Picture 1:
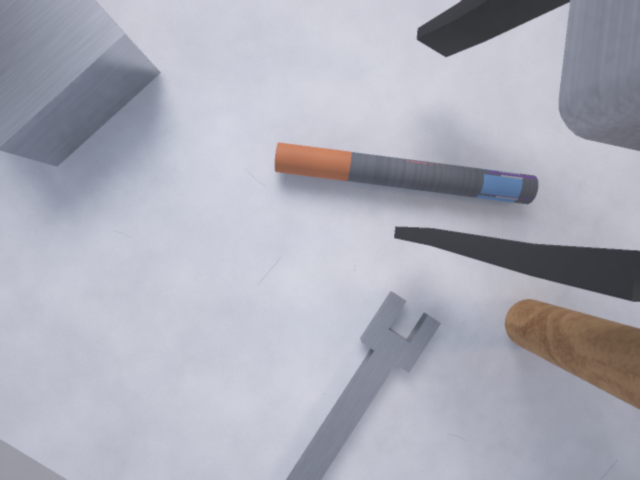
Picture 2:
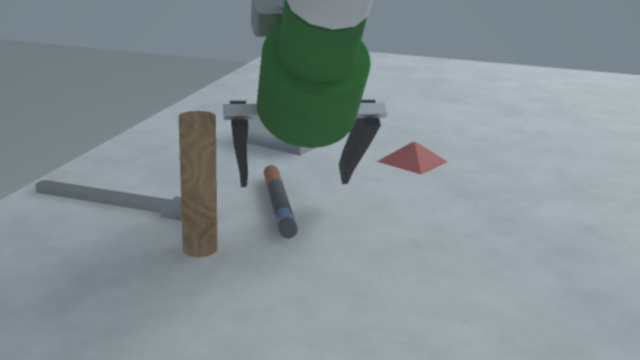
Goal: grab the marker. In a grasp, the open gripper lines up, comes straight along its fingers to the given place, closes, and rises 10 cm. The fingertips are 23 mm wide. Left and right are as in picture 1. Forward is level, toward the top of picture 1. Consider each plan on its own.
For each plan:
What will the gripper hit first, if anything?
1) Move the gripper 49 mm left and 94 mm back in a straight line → The wooden cylinder
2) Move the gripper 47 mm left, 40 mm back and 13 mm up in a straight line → Nothing
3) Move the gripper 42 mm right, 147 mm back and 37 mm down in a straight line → The wooden cylinder
